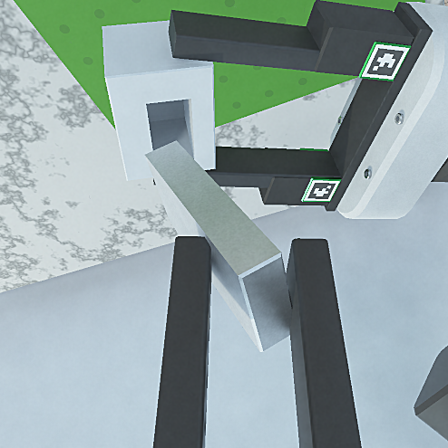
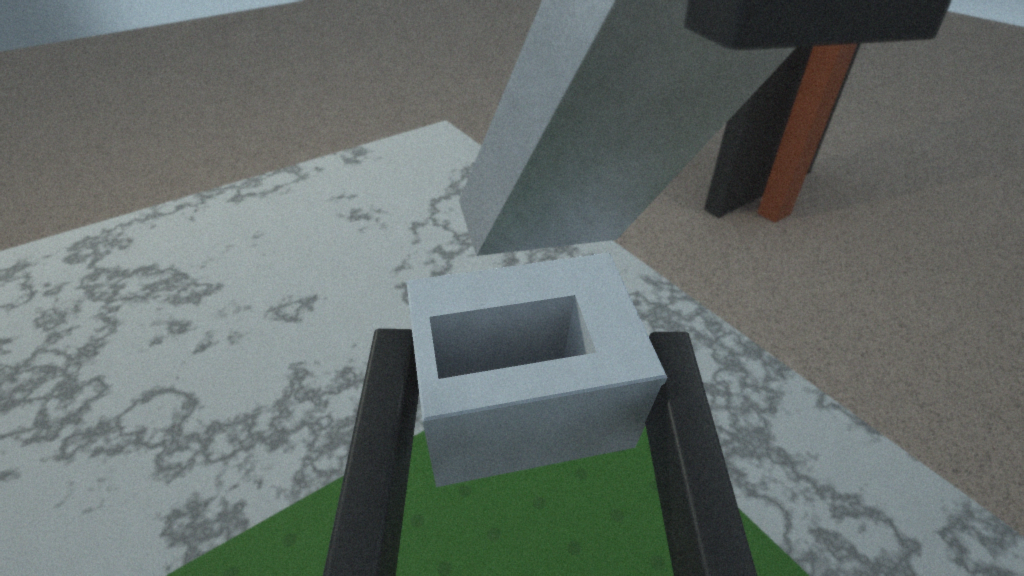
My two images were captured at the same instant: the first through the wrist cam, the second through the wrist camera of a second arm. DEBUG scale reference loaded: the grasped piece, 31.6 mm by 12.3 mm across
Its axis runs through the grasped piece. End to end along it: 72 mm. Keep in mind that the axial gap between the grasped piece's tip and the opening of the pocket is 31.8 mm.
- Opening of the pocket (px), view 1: (172, 136)
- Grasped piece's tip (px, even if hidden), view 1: (172, 181)
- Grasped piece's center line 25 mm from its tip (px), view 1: (199, 216)
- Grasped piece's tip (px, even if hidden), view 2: (539, 222)
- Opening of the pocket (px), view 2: (511, 334)
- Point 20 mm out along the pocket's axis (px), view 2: (513, 278)
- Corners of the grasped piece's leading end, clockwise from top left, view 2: (462, 205), (592, 195), (611, 239), (477, 254)
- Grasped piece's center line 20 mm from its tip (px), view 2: (582, 158)
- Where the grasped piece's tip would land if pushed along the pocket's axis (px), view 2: (531, 319)
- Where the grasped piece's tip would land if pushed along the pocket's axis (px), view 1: (163, 127)
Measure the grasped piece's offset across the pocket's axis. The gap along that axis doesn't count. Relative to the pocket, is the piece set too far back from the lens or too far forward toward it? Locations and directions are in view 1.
Too far forward toward the lens, 5.9 mm.
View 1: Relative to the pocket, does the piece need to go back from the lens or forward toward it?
Back from the lens, 5.9 mm.
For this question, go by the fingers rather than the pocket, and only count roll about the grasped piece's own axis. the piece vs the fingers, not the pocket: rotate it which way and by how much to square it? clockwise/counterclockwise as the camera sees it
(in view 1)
clockwise, 15°
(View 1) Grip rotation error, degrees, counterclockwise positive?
+15°
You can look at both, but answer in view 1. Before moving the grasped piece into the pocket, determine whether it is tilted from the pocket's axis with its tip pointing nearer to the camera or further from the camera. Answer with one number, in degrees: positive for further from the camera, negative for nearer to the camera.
14
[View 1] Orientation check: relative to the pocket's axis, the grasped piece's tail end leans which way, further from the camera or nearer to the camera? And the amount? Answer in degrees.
Nearer, 14 deg
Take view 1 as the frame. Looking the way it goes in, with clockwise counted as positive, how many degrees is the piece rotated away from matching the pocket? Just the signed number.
-9
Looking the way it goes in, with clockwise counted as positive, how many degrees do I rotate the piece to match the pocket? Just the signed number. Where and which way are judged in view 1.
+9
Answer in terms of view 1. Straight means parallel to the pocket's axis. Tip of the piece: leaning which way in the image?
Left
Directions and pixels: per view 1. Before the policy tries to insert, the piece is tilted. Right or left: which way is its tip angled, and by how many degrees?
Left, 16 degrees
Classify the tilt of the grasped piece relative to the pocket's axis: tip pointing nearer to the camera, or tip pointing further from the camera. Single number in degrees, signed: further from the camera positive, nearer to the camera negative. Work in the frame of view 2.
12
